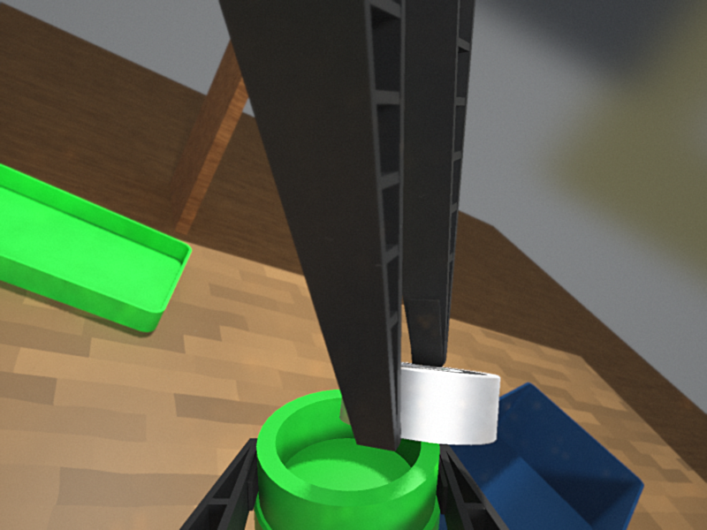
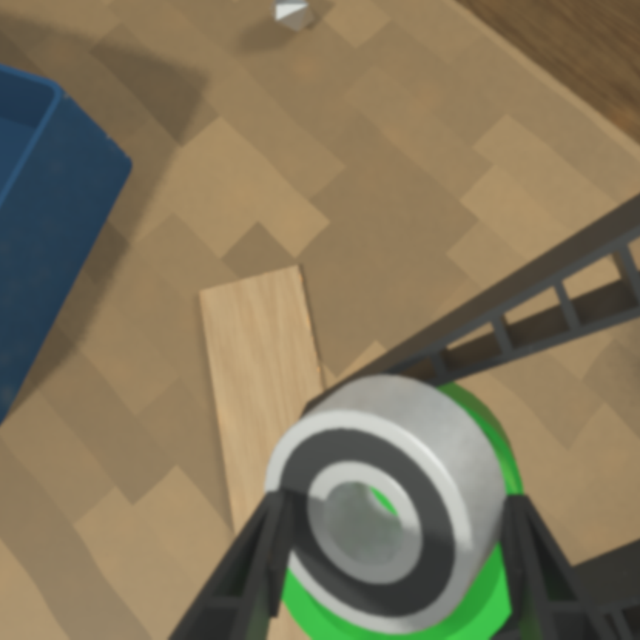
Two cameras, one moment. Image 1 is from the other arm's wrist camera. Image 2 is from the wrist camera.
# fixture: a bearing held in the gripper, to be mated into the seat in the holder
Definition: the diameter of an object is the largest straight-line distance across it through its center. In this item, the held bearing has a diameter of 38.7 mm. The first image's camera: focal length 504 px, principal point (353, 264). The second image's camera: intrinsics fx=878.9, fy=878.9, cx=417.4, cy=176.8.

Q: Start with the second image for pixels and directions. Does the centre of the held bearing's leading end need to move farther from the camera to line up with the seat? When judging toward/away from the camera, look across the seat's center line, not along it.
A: yes
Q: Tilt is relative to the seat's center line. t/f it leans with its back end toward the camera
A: false
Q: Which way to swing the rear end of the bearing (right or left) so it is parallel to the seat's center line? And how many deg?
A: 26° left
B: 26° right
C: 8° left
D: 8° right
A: B
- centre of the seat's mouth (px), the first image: (348, 437)
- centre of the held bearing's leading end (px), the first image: (416, 426)
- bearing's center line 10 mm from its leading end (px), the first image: (419, 385)
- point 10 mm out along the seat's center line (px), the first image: (349, 405)
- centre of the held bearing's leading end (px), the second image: (403, 479)
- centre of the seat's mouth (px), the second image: (400, 551)
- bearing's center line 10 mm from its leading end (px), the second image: (376, 508)
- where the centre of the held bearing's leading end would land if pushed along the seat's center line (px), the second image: (403, 457)
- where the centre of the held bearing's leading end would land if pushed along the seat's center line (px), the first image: (413, 458)
